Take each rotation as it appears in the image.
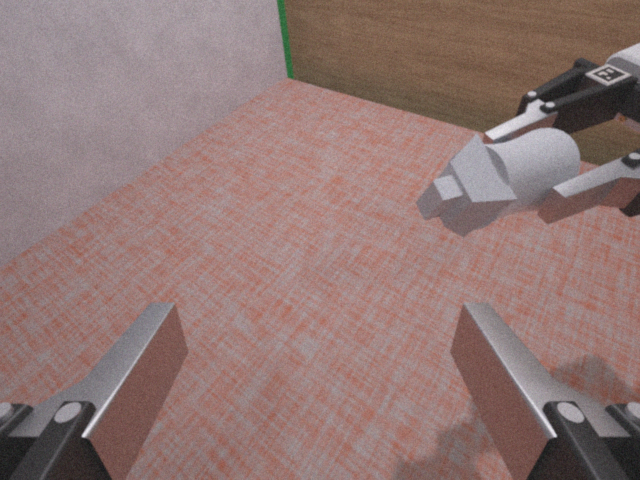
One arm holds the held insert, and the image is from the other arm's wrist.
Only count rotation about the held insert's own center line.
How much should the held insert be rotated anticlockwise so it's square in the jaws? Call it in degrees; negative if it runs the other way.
+18
